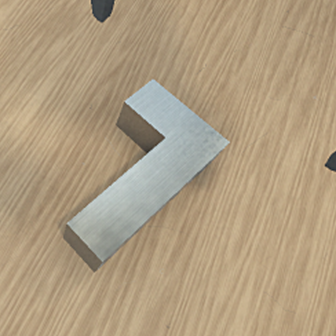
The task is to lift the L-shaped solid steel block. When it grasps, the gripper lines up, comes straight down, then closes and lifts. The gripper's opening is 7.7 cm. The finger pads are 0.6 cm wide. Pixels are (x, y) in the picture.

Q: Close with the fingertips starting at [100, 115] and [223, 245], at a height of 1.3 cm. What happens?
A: It's held firmly, and lifts cleanly.
